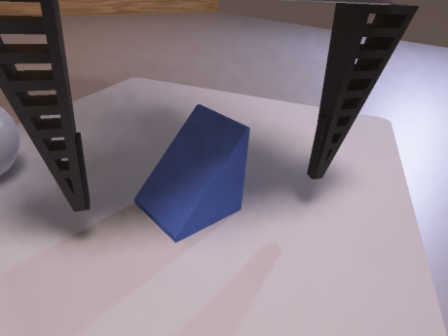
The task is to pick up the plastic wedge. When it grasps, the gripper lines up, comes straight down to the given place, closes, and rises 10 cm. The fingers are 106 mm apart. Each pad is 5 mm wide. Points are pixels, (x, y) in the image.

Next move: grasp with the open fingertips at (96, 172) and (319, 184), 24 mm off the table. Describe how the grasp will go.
It slips out as the fingers close.
